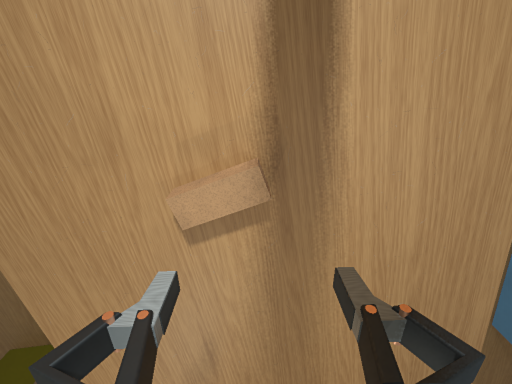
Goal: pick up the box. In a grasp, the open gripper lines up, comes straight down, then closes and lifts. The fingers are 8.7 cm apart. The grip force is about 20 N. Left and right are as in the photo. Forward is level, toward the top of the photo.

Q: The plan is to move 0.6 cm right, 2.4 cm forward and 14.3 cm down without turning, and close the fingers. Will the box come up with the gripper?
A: No.

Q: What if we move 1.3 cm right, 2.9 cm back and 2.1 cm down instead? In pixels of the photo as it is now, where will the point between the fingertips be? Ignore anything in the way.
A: (275, 289)

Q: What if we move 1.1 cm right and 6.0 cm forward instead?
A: (280, 177)

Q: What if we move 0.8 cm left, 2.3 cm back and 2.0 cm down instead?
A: (243, 284)

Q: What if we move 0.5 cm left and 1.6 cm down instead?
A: (247, 261)
